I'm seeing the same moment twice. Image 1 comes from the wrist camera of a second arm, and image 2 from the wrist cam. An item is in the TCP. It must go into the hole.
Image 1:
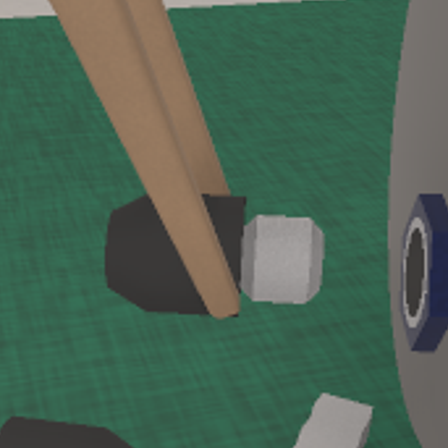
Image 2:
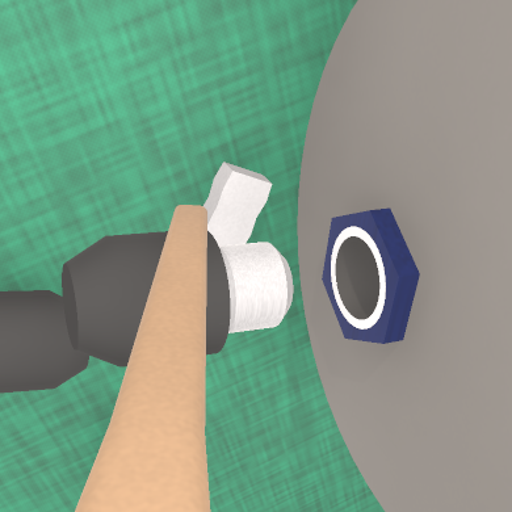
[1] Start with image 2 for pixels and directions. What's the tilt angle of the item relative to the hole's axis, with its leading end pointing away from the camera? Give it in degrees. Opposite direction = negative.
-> 1
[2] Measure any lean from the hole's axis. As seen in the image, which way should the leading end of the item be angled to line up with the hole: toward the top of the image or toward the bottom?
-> top
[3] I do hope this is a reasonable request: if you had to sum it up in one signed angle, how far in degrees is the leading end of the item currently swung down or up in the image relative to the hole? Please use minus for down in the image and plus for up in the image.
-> -2°
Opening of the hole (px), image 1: (414, 272)
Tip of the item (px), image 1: (320, 261)
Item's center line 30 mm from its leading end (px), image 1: (153, 251)
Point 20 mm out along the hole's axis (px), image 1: (301, 268)
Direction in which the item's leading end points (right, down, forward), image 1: [1.00, 0.06, -0.05]
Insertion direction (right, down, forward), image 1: [1.00, 0.04, -0.02]
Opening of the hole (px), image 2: (356, 278)
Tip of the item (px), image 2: (279, 283)
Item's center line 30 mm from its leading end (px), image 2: (116, 301)
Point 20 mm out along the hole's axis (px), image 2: (260, 292)
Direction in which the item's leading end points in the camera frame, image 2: [0.93, -0.12, 0.34]
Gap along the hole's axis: 17 mm
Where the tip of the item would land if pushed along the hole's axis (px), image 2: (359, 272)
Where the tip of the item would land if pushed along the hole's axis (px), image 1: (413, 265)
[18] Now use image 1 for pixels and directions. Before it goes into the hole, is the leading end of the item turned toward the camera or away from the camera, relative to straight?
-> toward
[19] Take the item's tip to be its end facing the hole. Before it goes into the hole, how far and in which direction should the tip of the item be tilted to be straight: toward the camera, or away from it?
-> 2° away from the camera
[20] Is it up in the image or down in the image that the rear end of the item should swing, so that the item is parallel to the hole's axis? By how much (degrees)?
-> Down, 1 degree
